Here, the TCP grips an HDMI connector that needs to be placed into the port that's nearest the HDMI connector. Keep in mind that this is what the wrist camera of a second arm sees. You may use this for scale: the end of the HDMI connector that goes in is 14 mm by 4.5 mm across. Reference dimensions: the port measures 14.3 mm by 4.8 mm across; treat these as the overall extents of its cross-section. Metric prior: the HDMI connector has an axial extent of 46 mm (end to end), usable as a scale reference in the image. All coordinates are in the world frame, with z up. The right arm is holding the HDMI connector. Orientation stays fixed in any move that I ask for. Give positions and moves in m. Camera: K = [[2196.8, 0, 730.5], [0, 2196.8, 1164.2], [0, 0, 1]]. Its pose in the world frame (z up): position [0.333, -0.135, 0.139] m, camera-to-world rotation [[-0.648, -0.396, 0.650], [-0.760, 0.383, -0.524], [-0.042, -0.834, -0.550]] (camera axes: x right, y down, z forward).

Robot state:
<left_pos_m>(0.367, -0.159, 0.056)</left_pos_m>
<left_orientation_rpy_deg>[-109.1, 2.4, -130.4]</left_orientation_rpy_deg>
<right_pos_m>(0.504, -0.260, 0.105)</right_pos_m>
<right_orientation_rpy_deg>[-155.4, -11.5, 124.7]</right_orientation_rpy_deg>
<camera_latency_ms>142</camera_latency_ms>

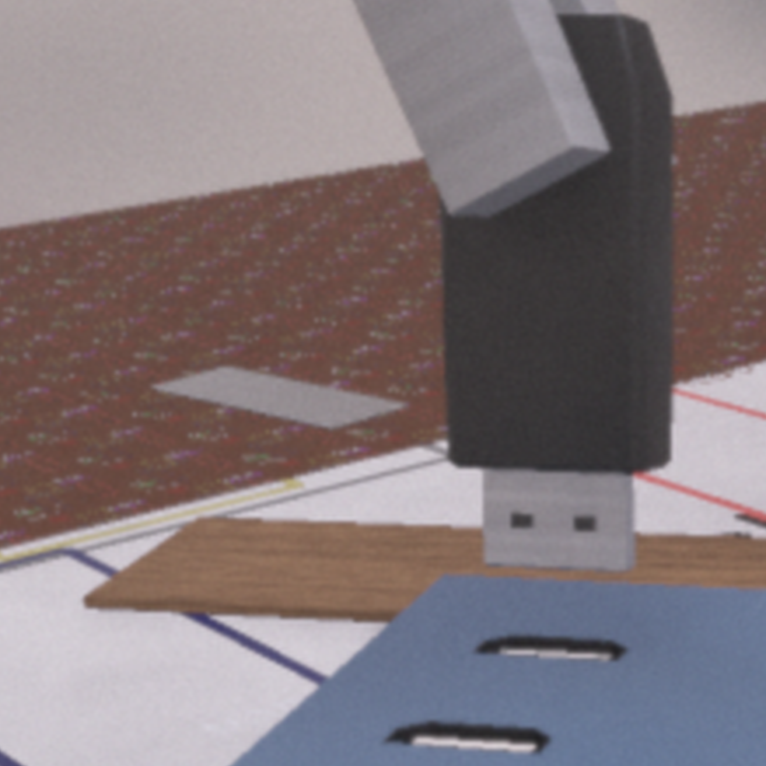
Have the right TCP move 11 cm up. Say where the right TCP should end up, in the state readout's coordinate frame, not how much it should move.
(0.504, -0.260, 0.215)
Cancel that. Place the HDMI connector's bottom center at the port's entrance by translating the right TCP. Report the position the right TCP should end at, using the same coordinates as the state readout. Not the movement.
(0.505, -0.259, 0.097)
